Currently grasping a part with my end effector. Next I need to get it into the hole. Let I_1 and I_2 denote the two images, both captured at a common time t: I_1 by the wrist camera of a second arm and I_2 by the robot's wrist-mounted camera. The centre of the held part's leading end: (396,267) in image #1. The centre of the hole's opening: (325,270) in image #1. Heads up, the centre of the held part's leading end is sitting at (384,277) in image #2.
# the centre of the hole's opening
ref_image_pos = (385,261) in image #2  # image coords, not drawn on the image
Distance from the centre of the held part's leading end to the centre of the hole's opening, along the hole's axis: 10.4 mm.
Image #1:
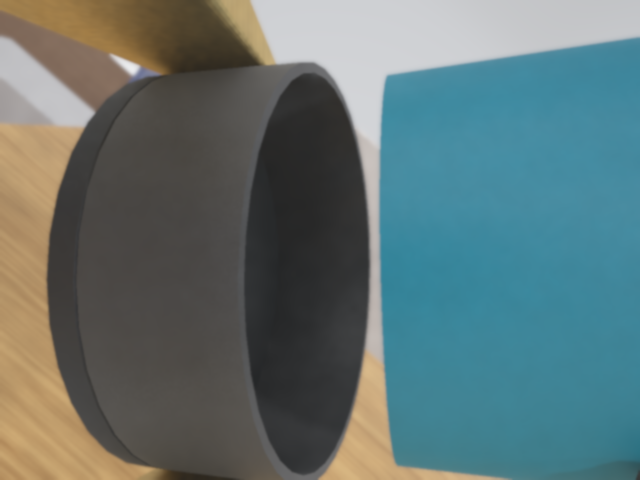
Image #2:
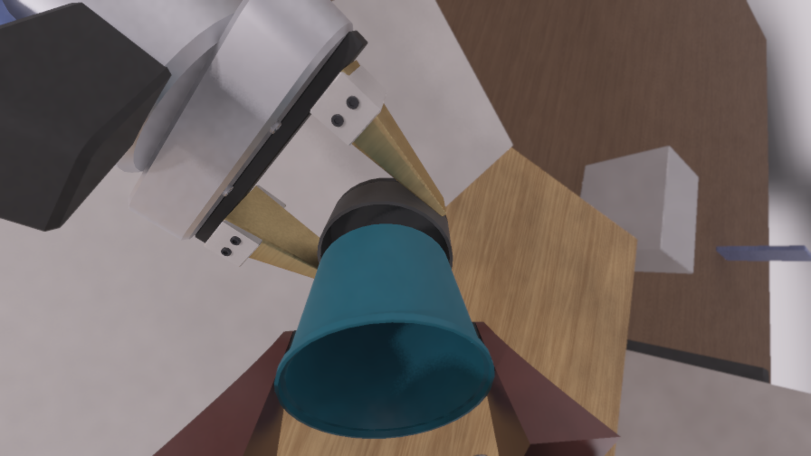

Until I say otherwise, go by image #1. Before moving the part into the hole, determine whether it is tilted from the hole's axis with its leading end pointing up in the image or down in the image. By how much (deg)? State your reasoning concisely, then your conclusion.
Leading end at (396,267)
30 mm back along its center line: (622,262)
If it were straight, that would be at (629,270)
The difference has a component of 7.5 px up in the image
At about 7.67 px/mm, that's 7.5 / 7.67 = 1.0 mm
Its rear end leans asin(1.0 / 30) = 2° that way, so its leading end points down in the image
Answer: down, 2°

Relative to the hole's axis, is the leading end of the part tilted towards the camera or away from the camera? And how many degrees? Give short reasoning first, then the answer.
If it were straight, the part would be seen about 79° from end-on
It's seen about 86° from end-on
Its rear end leans 86 - 79 = 7° away from the camera, so its leading end points towards the camera
Answer: towards, 7°
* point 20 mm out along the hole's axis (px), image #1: (465,273)
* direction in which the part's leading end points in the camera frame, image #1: [-0.98, 0.03, 0.18]
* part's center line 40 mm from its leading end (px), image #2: (387,369)
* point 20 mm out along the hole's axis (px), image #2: (380,293)
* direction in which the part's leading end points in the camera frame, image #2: [-0.08, -0.56, 0.83]
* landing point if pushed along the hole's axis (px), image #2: (387,261)
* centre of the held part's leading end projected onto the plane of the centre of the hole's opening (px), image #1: (326,266)

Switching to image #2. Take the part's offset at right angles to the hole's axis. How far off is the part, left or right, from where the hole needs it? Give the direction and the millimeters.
0.9 mm right

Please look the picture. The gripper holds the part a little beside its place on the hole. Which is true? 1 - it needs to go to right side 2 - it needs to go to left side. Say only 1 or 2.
2

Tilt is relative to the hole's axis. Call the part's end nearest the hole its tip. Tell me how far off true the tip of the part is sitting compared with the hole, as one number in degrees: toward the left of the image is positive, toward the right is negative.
7°
